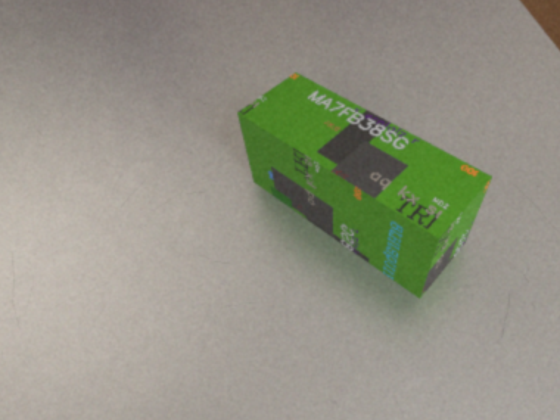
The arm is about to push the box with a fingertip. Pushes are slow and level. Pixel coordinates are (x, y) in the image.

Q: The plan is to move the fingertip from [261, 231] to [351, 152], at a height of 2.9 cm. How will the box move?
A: It slides, and turns clockwise by about 50° (seen from above).
